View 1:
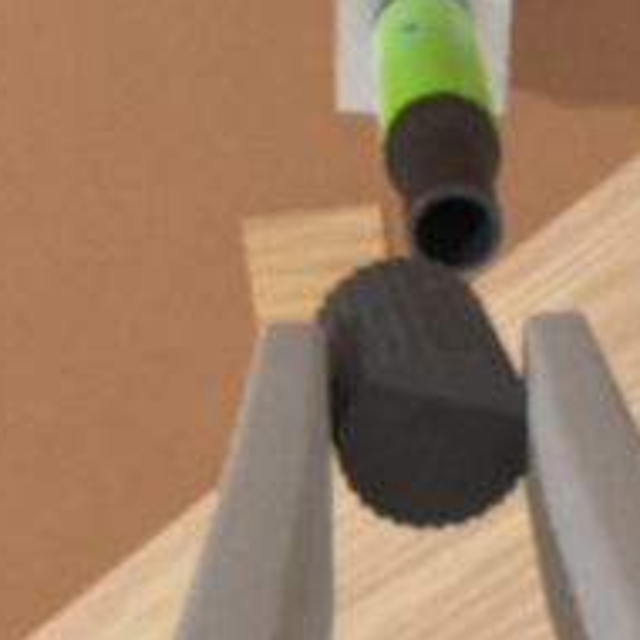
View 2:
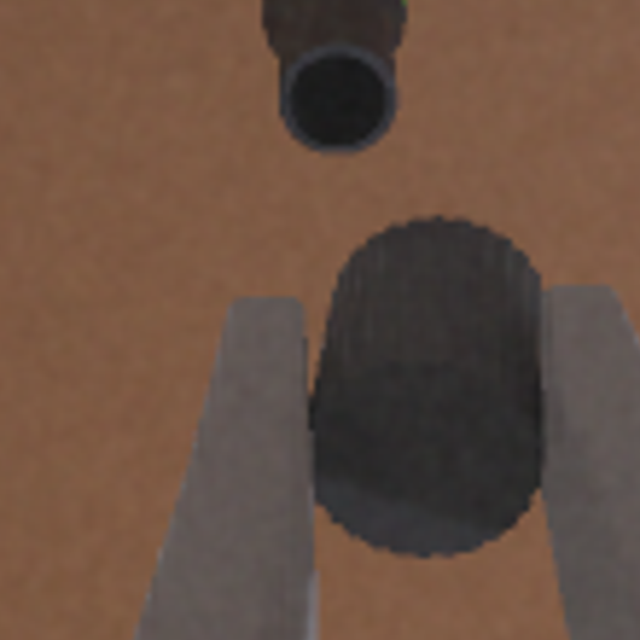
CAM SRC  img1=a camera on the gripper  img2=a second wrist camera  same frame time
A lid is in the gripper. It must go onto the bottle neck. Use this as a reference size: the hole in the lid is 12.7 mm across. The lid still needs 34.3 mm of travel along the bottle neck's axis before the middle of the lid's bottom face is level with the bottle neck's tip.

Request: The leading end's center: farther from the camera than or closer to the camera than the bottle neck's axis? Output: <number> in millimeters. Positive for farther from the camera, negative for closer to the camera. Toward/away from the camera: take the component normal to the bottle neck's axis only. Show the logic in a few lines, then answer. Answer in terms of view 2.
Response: View 2: leading end at (440, 312), bottle neck at (338, 101)
View 1: leading end at (399, 340), bottle neck at (454, 232)
Let g be the gap along the axis, d the offset away from view 2's camera, and s the offset to the right in view 2
s ≈ 7.2 mm
In view 2 it looks 17.2 mm out along the axis: 0.38 g + 0.92 d - 0.04 s = 17.2
In view 1 it looks 9.4 mm out along the axis: 0.42 g - 0.91 d - 0.07 s = 9.4
Solving: g = 34.2 mm, d = 4.9 mm
So: 4.9

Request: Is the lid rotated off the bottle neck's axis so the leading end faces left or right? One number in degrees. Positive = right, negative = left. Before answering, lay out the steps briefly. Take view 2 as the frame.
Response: Leading end at (440, 312)
20 mm back along its center line: (422, 452)
If it were straight, that would be at (455, 439)
The difference has a component of 33.8 px left
At about 13.73 px/mm, that's 33.8 / 13.73 = 2.5 mm
Its rear end leans asin(2.5 / 20) = 7° that way, so its leading end points right
So: 7

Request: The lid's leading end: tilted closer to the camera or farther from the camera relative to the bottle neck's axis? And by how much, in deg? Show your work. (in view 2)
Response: If it were straight, the lid would be seen about 28° from end-on
It's seen about 31° from end-on
Its rear end leans 31 - 28 = 3° farther from the camera, so its leading end points closer to the camera
So: 3° closer

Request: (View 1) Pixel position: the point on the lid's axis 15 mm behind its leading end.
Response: (425, 409)

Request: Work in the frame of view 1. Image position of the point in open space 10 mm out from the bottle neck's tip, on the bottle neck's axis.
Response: (460, 270)

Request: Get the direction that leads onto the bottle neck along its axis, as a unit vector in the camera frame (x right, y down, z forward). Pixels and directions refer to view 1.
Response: [-0.04, -0.50, 0.86]

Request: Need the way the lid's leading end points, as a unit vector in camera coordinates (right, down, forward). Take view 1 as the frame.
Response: [-0.16, -0.44, 0.88]

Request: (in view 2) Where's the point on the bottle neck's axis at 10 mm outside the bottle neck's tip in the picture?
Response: (340, 144)

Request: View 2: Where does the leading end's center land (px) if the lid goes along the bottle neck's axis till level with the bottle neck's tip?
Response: (419, 143)

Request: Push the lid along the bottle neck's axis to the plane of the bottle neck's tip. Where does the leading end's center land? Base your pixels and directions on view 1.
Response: (387, 198)
